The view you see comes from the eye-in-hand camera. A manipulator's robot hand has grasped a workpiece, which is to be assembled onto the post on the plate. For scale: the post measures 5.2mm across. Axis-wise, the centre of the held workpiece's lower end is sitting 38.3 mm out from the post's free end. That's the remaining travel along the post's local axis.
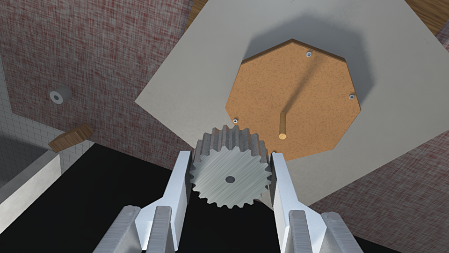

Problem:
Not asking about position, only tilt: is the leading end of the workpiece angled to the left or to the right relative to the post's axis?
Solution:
Left
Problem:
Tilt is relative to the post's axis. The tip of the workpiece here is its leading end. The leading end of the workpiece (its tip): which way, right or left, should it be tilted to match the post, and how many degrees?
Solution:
Right, 9.1°
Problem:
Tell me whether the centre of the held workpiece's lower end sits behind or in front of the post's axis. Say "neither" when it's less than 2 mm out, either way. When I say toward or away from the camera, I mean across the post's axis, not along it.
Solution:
In front
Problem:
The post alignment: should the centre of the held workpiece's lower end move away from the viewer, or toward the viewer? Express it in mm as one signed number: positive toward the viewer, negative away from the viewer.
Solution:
-4.6
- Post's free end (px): [282, 136]
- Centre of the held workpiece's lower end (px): [230, 156]
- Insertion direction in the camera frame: [0.20, -0.51, 0.83]
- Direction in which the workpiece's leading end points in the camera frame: [0.04, -0.52, 0.86]
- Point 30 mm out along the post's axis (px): [282, 161]
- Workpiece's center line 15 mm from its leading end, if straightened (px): [226, 171]
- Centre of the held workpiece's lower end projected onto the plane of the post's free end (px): [239, 125]
